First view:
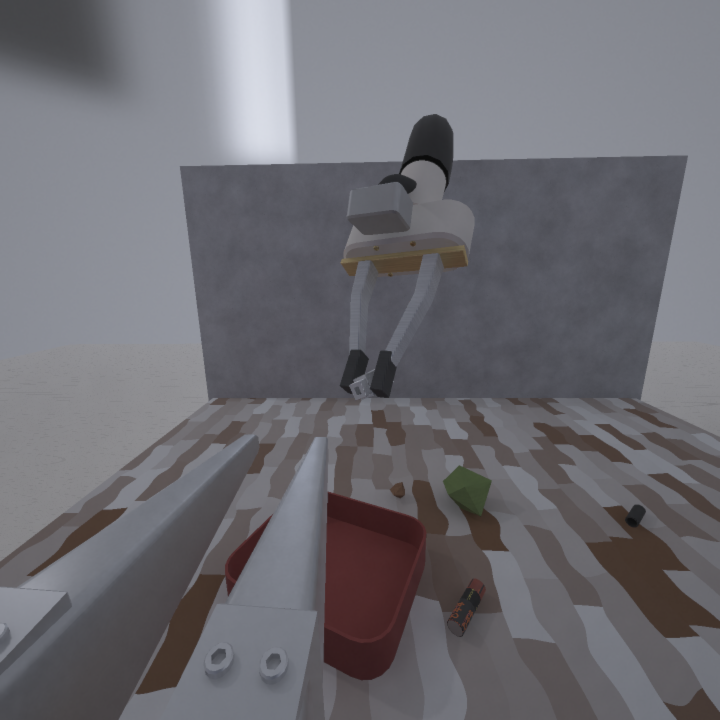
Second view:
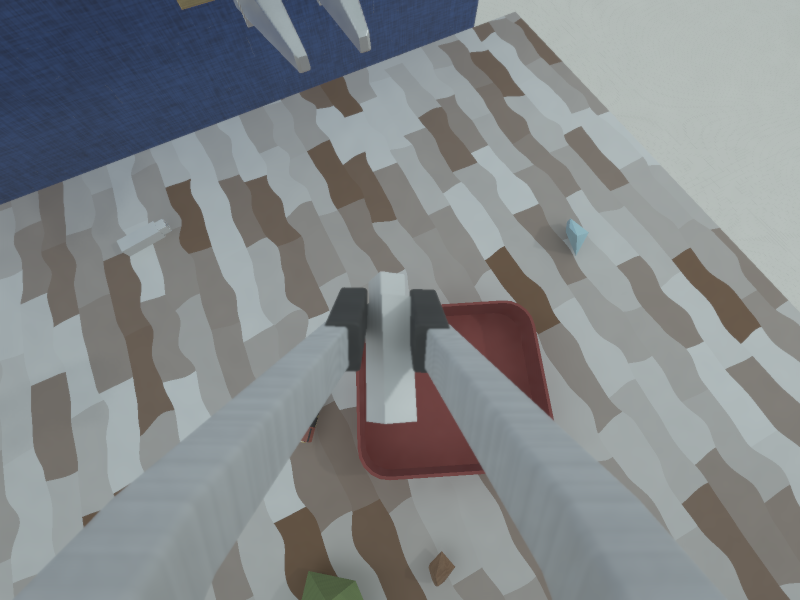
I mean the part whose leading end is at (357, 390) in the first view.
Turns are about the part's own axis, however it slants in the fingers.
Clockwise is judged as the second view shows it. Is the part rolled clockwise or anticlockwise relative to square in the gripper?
Clockwise
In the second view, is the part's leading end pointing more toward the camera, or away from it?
Away
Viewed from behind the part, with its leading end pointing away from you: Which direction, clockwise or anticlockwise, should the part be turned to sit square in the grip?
Anticlockwise
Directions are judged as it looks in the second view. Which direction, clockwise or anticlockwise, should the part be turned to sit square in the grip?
Anticlockwise
